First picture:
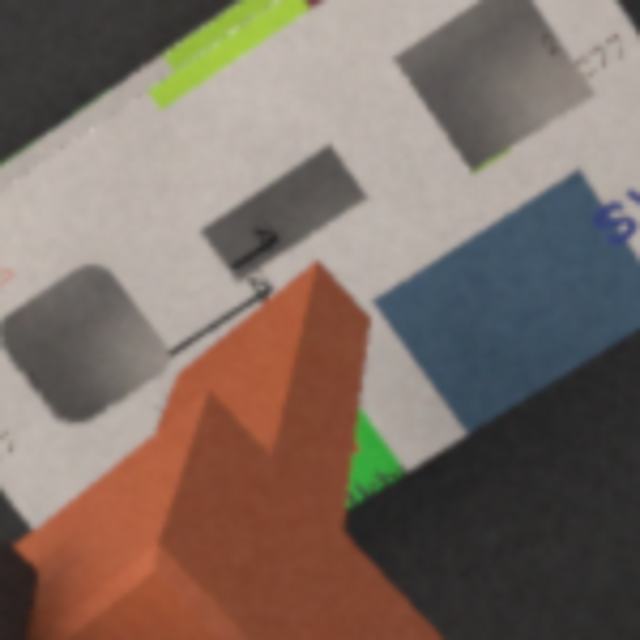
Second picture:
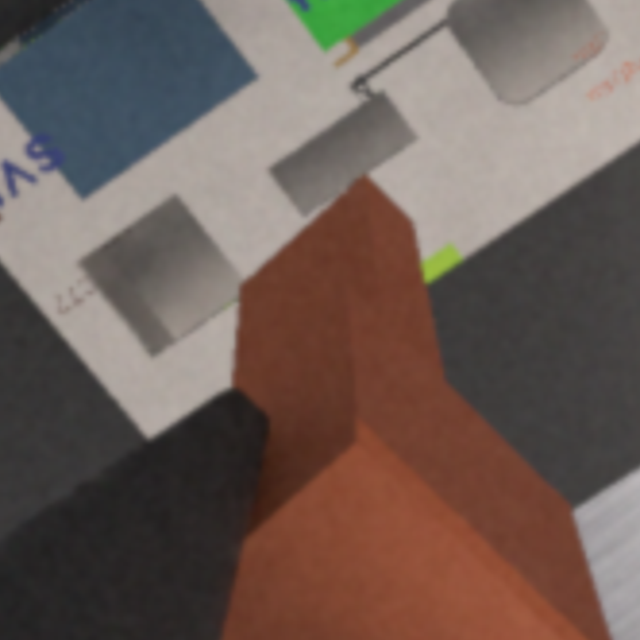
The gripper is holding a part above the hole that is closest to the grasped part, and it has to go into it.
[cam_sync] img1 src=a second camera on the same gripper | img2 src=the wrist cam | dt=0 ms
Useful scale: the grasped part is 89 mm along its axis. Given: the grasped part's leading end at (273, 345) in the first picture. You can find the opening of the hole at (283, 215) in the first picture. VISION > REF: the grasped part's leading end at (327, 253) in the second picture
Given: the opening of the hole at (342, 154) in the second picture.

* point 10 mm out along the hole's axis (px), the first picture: (281, 237)
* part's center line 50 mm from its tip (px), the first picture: (217, 556)
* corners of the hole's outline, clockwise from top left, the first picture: (198, 230), (330, 143), (369, 199), (238, 285)
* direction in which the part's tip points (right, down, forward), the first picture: [0.10, -0.29, 0.95]
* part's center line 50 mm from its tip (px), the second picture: (335, 439)
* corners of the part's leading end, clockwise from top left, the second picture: (239, 284), (365, 172), (414, 222), (289, 333)
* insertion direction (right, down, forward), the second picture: [-0.04, -0.27, 0.96]
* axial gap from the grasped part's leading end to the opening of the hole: 45 mm
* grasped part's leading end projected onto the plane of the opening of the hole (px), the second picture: (340, 143)
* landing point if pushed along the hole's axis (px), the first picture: (285, 227)
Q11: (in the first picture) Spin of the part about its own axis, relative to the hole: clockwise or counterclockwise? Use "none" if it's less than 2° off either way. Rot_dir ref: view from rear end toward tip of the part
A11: counterclockwise
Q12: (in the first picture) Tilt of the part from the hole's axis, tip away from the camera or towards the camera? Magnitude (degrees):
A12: towards, 1°
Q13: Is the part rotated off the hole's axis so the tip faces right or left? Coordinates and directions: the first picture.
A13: right
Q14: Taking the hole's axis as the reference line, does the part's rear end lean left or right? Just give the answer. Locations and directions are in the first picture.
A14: left
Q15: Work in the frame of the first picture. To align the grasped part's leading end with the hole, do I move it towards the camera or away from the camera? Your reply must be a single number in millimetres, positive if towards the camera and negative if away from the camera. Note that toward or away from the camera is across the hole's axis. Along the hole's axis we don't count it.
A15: 2
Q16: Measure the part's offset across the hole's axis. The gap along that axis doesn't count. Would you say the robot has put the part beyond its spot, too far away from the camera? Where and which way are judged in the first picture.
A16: Yes
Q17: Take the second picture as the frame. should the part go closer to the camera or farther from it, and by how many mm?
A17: farther from the camera, 2 mm
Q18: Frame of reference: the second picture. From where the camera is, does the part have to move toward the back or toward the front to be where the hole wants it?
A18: back
